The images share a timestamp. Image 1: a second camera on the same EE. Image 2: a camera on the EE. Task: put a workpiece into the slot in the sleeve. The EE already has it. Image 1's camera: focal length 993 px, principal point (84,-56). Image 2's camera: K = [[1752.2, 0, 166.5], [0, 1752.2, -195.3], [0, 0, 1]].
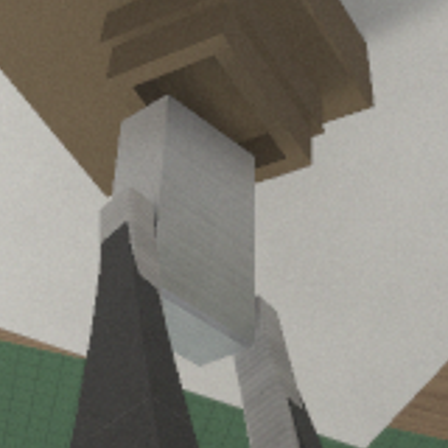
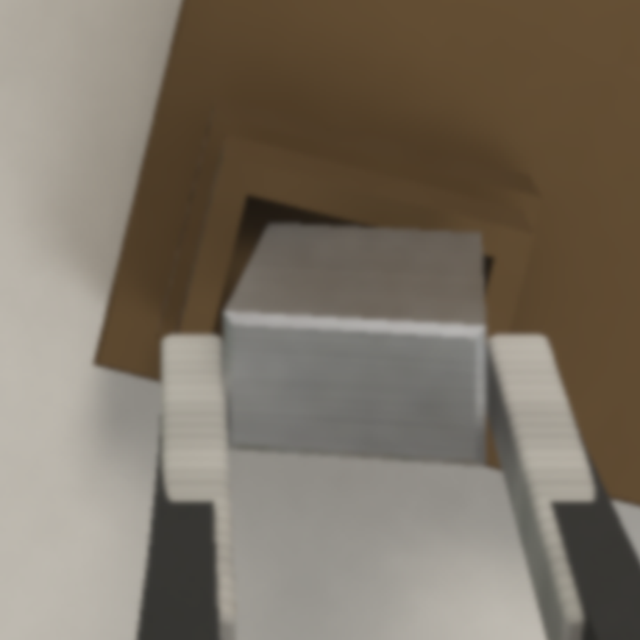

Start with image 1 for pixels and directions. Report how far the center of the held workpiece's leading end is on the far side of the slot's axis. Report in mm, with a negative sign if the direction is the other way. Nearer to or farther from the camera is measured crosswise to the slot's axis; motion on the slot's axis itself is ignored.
0.8
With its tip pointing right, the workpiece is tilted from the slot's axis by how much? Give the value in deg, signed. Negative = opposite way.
-2
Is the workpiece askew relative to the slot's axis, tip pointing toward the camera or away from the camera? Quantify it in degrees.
Toward, 8 deg
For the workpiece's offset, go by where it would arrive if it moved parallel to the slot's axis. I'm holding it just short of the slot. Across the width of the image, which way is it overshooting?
To the left.
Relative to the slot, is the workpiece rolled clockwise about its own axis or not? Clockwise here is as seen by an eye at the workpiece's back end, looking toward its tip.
No
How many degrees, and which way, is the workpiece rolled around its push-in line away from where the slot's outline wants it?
14° counterclockwise.
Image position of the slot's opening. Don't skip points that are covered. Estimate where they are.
(210,123)
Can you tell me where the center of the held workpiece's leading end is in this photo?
(188,135)
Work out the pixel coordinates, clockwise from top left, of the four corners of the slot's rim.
(131,86), (213,54), (286,158), (206,185)
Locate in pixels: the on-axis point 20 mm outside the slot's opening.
(204,199)
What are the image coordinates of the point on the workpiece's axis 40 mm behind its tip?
(177,326)
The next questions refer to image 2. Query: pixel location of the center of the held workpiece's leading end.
(374,282)
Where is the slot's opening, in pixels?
(351,300)
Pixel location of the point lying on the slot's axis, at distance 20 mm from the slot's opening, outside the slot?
(360,364)
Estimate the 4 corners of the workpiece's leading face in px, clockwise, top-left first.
(277,229), (473,238), (472,336), (276,325)
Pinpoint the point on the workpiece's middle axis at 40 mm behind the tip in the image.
(352,389)
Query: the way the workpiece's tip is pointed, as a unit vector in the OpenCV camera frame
[0.17, 0.02, 0.99]
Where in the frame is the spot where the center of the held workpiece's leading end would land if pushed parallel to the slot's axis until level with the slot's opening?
(372,272)
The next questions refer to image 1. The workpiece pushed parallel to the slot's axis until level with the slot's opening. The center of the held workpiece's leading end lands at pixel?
(189,123)
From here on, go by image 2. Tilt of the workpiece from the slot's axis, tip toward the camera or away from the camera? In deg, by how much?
Away, 5 deg
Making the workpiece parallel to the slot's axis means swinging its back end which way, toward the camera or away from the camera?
Away
